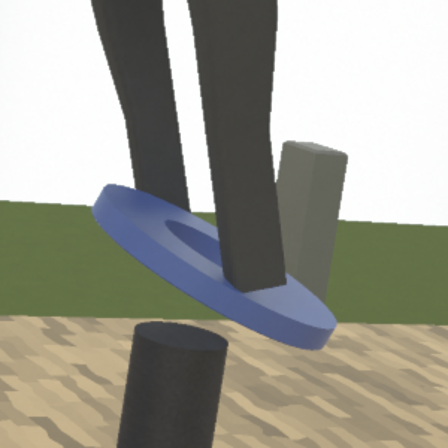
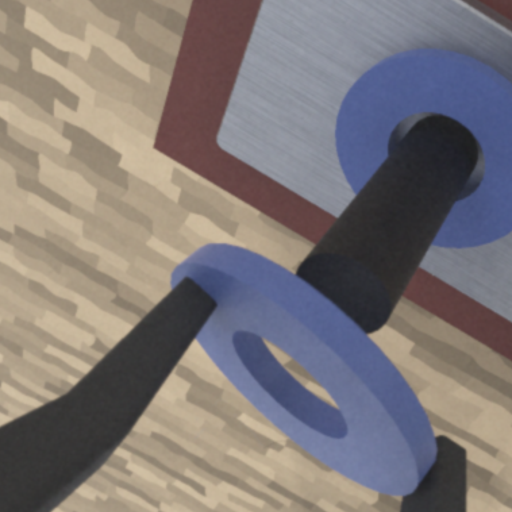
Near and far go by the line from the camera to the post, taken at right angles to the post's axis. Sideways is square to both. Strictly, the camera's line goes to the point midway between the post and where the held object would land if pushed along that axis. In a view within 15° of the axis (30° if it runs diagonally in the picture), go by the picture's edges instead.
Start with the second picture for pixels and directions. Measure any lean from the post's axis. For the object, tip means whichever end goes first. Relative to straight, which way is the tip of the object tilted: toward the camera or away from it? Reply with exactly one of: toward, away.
toward
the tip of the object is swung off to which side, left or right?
right
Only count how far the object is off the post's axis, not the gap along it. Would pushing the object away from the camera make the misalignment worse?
Yes
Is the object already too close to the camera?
No
